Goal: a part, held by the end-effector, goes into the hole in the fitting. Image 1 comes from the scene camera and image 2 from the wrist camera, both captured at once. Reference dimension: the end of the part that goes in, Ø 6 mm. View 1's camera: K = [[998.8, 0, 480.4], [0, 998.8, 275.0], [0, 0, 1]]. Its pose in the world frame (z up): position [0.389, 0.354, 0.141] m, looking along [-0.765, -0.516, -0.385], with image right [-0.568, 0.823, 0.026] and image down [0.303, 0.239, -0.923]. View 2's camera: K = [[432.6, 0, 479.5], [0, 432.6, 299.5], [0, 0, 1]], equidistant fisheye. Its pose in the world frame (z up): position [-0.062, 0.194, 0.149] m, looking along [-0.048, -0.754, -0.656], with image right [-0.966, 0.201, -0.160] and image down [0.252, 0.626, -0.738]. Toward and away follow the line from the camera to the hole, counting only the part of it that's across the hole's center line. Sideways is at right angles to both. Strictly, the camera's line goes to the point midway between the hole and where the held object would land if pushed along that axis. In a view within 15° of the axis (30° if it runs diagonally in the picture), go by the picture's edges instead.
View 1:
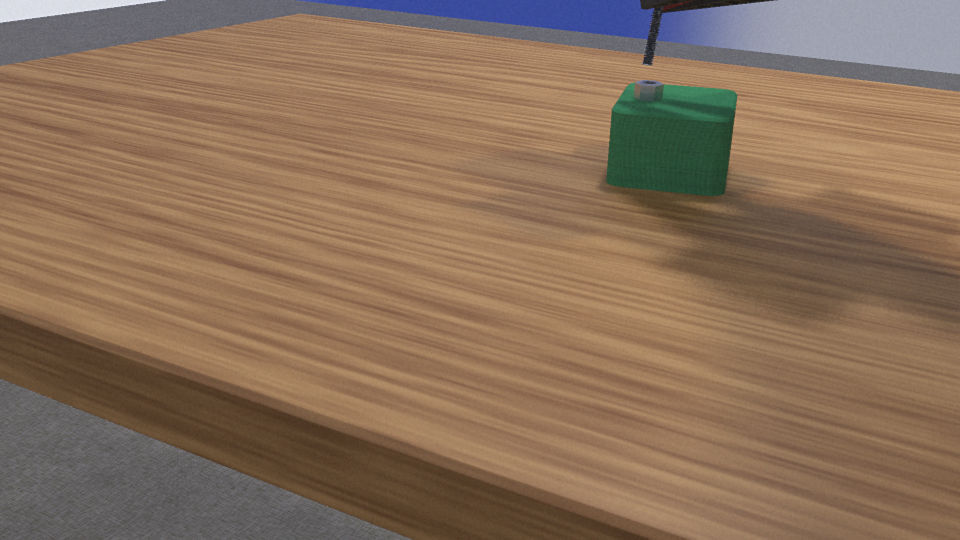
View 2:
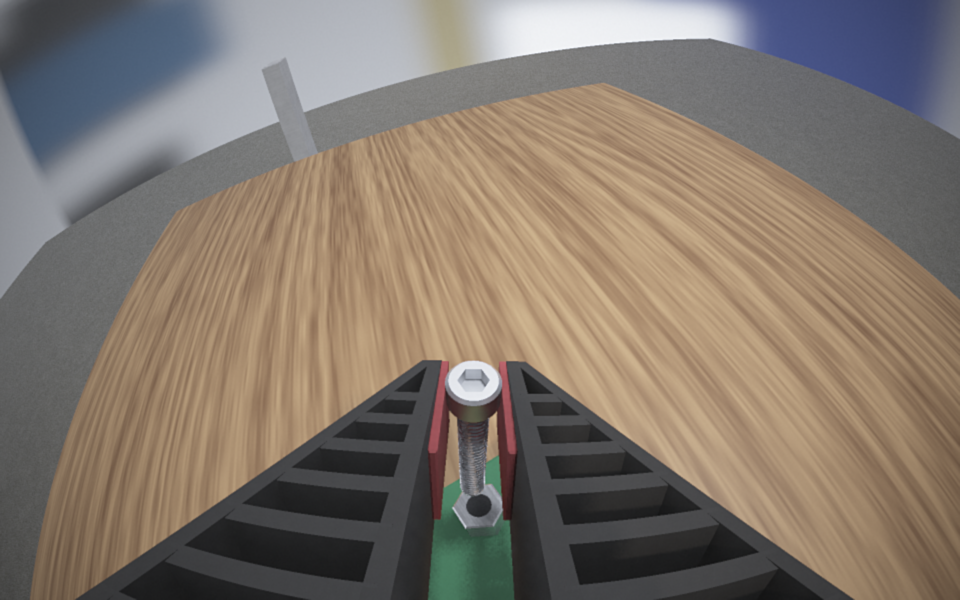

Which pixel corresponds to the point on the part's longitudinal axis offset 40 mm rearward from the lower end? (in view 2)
(473, 389)
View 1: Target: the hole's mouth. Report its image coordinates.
(649, 82)
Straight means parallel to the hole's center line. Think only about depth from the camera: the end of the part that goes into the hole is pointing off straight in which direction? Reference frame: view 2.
Away from the camera
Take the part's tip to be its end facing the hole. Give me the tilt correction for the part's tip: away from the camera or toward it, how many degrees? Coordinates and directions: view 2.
Toward the camera, 4°
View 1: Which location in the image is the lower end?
(647, 65)
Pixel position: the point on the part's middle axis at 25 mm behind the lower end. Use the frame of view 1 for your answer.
(657, 12)
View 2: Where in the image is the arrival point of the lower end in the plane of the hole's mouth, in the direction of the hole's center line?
(477, 498)
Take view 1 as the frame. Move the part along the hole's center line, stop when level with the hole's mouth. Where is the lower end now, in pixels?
(645, 81)
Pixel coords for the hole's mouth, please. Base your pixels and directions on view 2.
(478, 505)
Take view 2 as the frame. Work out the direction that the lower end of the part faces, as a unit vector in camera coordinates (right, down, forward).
[-0.02, 0.75, 0.67]
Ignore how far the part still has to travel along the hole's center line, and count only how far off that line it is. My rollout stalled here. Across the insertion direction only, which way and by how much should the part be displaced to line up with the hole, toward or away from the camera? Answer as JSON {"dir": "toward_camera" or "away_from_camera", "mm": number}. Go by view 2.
{"dir": "toward_camera", "mm": 2.1}
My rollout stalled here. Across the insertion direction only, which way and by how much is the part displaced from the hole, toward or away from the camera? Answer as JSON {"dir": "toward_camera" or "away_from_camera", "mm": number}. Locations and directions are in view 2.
{"dir": "away_from_camera", "mm": 2.1}
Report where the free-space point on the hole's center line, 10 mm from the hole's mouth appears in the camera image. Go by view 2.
(471, 490)
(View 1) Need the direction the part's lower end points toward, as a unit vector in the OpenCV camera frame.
[-0.16, 0.95, 0.27]
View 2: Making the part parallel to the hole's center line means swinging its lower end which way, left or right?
right
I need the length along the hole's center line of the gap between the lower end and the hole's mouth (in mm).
8.0 mm
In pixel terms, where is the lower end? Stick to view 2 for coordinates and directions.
(472, 485)
